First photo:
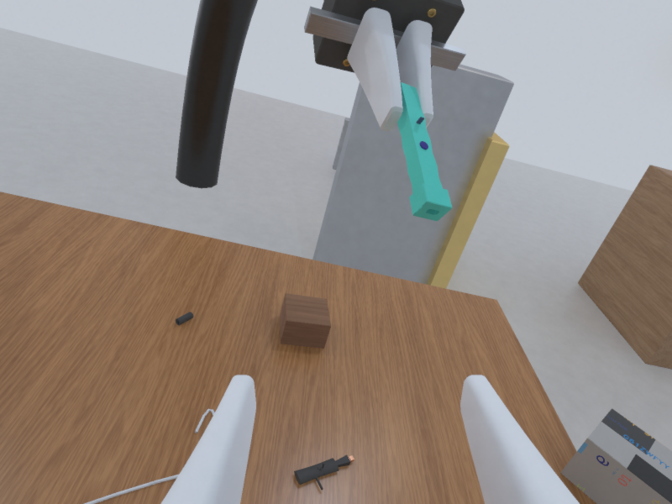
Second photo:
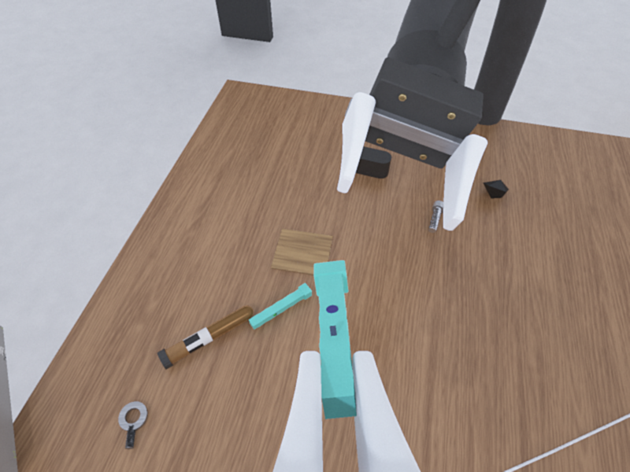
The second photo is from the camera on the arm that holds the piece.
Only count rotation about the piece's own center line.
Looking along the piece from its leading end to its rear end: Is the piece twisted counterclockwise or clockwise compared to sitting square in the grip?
Clockwise
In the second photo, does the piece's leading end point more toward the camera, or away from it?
Away
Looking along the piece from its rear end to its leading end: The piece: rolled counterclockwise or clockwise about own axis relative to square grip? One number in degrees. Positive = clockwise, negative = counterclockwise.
-7.6
